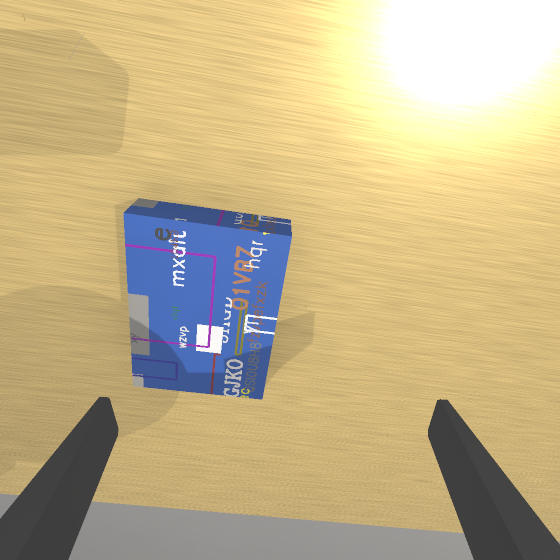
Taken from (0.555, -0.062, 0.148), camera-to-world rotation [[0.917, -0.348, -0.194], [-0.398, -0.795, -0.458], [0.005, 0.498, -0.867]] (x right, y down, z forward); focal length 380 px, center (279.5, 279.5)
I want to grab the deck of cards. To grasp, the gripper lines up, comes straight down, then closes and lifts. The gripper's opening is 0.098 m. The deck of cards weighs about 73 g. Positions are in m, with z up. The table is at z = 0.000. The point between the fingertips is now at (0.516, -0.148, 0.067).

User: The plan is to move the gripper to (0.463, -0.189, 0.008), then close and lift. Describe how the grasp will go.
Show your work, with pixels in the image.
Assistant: Open fingertips: (117, 400) and (306, 401)
Their height above the table: 0.008 m
Way in: clear.
Between the pads: nothing. They close 0.003 m to the side of it.
Answer: The fingers miss it, and close on air.
